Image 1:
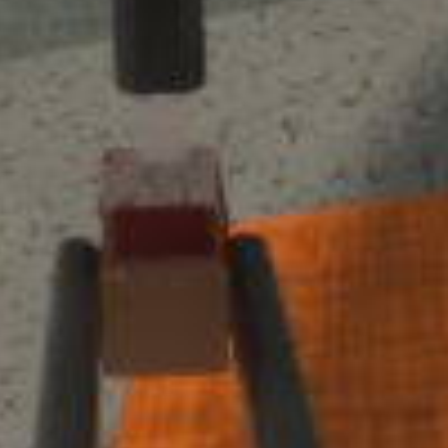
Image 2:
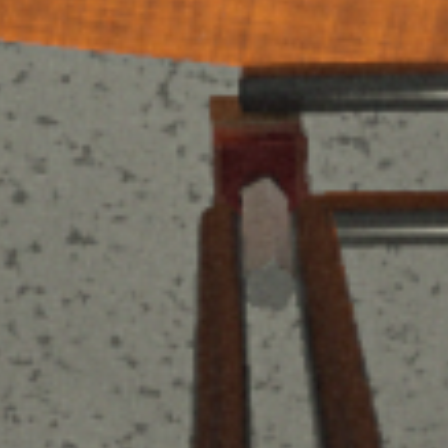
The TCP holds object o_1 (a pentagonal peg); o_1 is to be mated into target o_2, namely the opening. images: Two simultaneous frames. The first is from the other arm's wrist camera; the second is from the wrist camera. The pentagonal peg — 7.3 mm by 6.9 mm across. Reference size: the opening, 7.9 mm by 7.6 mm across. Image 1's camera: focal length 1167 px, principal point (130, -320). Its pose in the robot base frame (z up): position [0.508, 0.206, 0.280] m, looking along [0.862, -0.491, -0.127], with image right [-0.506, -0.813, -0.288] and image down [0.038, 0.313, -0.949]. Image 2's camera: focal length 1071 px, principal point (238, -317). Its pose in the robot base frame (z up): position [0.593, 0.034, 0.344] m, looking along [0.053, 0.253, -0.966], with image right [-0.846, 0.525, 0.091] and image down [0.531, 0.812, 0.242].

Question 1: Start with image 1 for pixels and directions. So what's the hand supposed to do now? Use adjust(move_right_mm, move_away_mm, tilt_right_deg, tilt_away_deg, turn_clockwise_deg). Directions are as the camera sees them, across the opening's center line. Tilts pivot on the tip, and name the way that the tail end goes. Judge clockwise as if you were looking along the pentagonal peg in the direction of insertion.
adjust(-0.2, 0.0, 1, -1, 25)
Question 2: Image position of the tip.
(161, 152)
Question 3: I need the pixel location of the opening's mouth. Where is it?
(160, 174)
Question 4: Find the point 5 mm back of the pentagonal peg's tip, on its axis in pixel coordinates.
(160, 116)
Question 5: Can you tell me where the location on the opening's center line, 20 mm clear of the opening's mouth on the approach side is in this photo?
(157, 28)
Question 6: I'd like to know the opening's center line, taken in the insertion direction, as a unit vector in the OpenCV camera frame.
[0.02, 1.00, 0.08]
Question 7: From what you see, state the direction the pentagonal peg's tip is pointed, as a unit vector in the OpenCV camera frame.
[0.04, 1.00, 0.06]
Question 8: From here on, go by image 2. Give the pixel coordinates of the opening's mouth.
(261, 193)
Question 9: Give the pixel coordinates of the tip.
(262, 200)
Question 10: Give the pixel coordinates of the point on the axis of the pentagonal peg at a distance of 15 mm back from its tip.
(267, 249)
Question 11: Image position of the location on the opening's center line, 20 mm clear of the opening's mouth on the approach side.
(269, 256)
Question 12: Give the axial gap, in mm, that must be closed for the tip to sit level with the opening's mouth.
3.0 mm
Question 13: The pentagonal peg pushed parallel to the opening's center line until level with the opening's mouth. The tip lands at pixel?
(261, 192)
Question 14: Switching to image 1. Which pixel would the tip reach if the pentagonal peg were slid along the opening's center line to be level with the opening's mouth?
(162, 174)
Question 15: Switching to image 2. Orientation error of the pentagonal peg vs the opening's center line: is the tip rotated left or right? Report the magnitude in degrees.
Right, 1 degree
